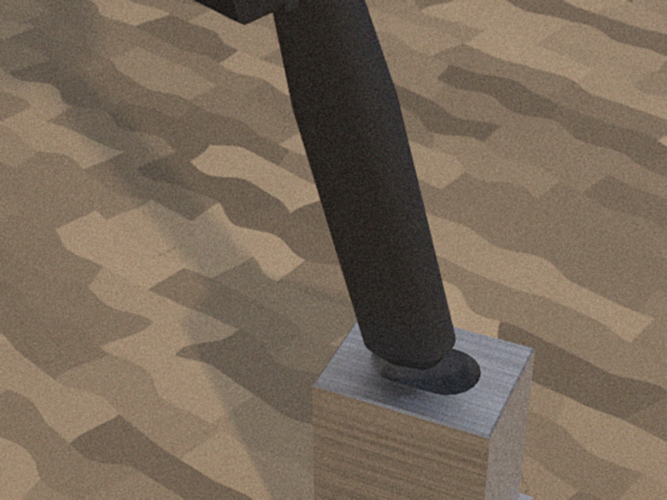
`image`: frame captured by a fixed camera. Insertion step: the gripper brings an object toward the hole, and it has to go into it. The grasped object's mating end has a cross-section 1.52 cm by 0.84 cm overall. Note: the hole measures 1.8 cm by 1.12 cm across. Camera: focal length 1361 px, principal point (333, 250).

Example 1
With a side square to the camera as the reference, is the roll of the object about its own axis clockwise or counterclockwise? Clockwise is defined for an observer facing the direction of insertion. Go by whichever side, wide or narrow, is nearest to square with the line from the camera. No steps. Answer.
clockwise
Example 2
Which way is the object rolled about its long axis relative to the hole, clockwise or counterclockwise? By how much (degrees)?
clockwise, 1 deg
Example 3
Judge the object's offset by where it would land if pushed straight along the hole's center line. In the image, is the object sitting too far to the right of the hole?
No
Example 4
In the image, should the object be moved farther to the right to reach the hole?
Yes
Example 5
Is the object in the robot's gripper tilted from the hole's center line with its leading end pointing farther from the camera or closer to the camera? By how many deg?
farther, 6 deg
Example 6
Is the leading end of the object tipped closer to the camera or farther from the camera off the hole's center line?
farther
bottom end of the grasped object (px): (413, 355)
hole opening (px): (425, 365)
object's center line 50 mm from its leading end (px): (344, 103)
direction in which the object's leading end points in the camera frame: [0.22, 0.73, 0.64]
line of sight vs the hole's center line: 49 deg
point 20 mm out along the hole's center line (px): (430, 265)
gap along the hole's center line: 1.5 mm
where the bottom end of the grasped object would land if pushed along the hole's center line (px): (413, 363)
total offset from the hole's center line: 1.9 mm
